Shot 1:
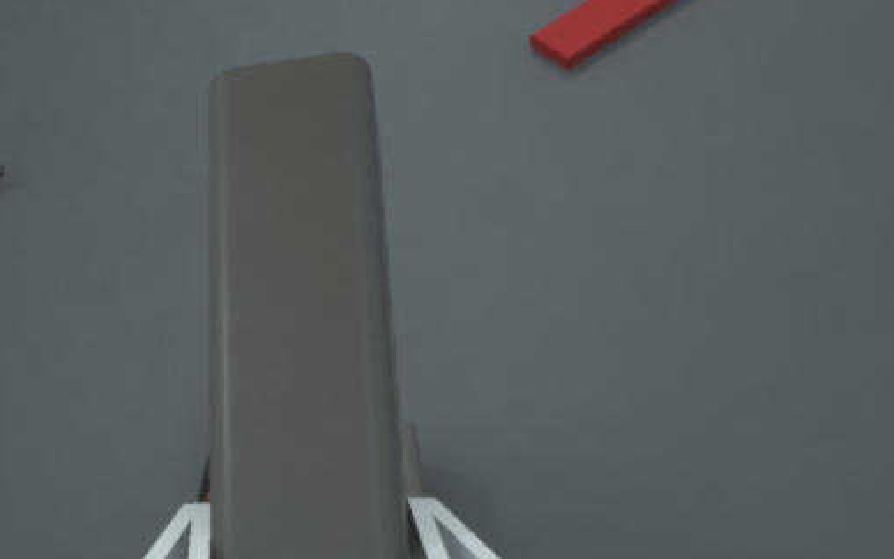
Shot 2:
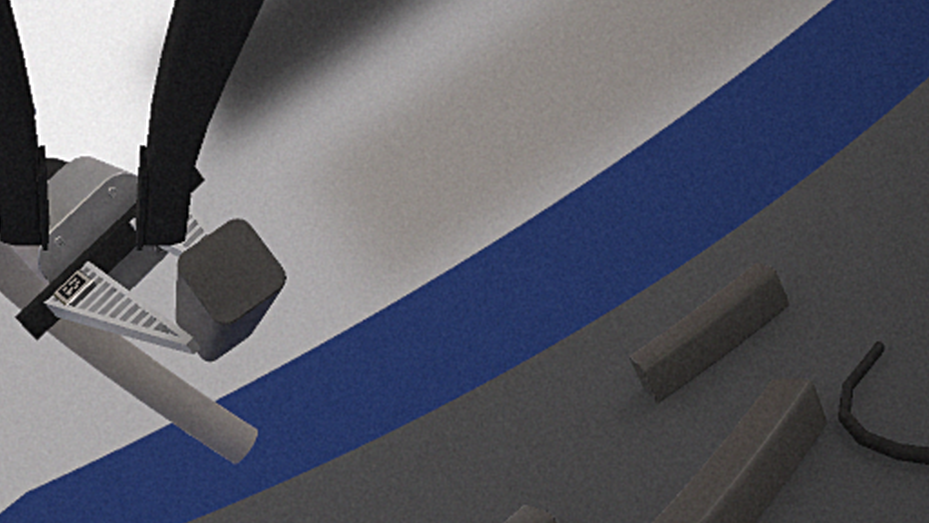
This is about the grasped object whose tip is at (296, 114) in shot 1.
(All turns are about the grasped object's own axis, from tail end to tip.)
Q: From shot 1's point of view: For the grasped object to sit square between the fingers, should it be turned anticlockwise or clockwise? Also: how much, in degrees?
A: clockwise, 10°
